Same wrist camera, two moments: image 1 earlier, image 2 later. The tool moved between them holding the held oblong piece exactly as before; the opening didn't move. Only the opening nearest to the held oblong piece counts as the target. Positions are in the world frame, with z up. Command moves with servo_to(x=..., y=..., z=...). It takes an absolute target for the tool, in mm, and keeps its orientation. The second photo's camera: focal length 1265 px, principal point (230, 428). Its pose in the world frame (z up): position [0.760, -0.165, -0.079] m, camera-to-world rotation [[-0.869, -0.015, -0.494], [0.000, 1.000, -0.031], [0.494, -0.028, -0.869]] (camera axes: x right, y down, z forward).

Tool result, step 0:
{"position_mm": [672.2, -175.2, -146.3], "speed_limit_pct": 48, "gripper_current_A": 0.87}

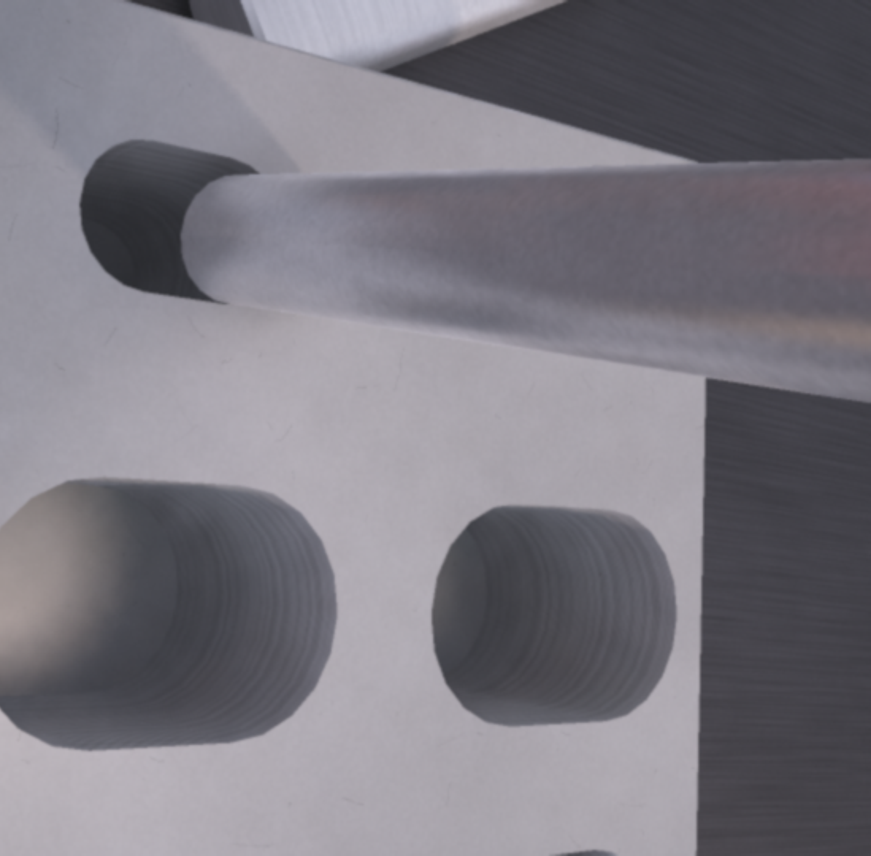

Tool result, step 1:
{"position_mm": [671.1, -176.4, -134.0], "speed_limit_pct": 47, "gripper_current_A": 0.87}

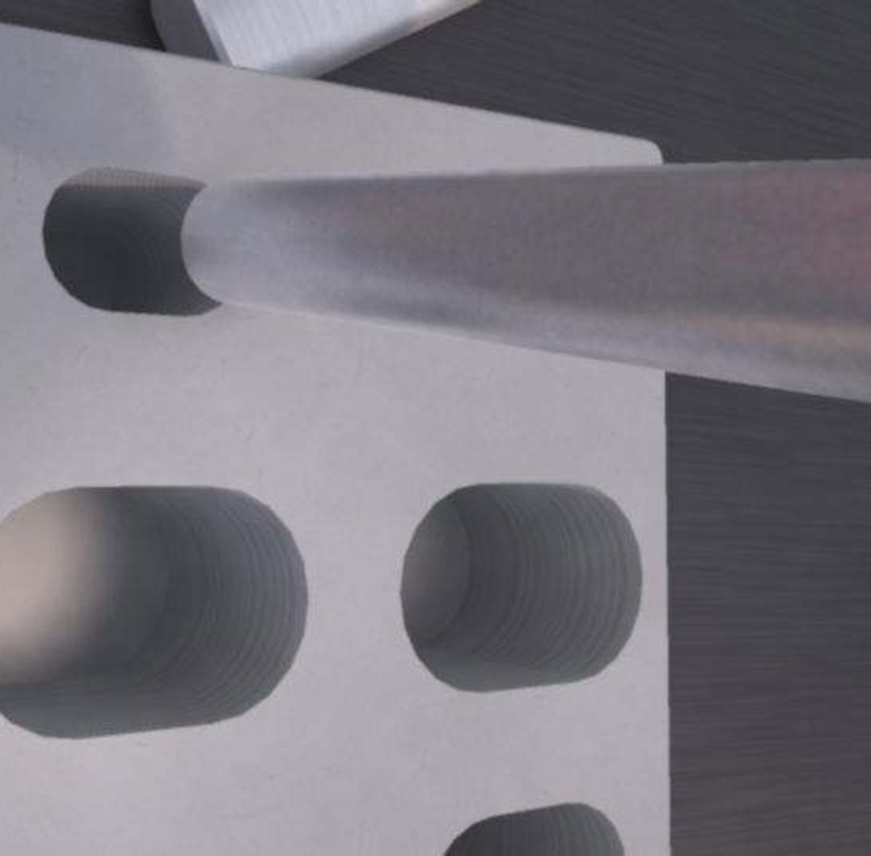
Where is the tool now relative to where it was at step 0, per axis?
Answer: [-1.1, -1.2, 12.3]

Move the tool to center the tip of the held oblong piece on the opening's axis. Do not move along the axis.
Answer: servo_to(x=682.9, y=-177.5, z=-134.0)

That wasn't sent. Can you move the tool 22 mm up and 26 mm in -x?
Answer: servo_to(x=645.1, y=-176.4, z=-112.0)
